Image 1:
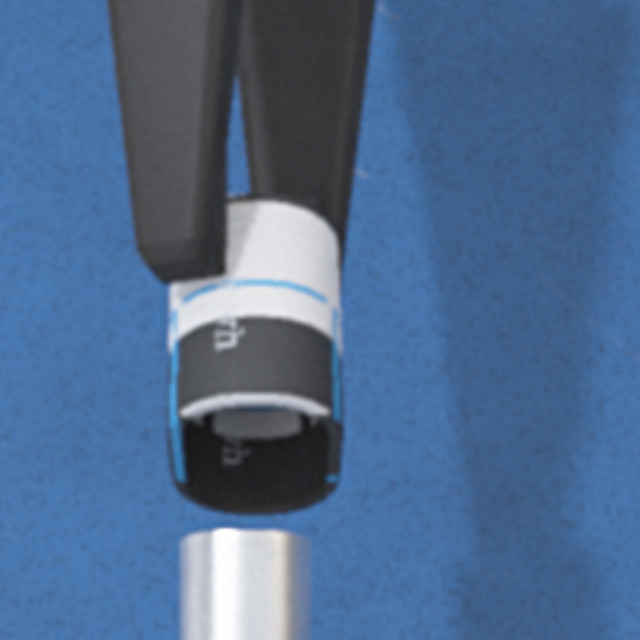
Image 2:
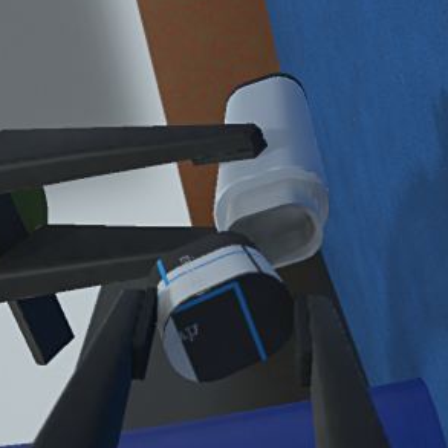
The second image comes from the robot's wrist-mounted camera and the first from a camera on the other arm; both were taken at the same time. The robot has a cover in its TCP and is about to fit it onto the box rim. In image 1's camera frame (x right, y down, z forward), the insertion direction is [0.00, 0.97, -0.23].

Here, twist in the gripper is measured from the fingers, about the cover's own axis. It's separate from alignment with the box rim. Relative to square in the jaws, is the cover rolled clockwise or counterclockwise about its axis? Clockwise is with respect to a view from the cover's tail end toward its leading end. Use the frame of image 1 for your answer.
Counterclockwise

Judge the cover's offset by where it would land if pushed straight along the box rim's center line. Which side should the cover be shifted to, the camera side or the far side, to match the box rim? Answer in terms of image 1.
The far side, 17.2 mm.

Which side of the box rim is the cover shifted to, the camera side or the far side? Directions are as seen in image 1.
The camera side, 17.2 mm.

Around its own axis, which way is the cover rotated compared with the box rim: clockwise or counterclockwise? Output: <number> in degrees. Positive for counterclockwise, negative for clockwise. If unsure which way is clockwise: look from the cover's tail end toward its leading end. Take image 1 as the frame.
0.0

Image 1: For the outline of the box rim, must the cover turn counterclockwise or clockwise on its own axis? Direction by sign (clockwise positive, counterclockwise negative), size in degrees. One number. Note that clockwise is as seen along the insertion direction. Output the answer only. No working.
0.0

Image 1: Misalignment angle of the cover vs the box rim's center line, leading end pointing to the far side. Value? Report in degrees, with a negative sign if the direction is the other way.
-15.8

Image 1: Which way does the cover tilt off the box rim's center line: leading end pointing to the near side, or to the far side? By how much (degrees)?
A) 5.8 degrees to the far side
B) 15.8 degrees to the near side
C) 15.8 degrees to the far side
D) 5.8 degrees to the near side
B
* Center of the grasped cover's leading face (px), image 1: (255,461)
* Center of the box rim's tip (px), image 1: (246,548)
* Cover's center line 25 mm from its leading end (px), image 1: (255,277)
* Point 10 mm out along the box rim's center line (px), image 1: (246,467)
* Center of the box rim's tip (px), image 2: (273,238)
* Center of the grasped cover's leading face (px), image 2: (205,277)
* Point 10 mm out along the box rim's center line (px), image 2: (274,257)
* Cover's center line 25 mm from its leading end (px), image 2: (229,325)
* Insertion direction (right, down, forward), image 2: [0.03, -0.27, 0.96]
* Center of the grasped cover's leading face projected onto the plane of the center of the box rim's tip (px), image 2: (207,264)
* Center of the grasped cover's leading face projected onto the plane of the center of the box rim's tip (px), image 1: (255,521)
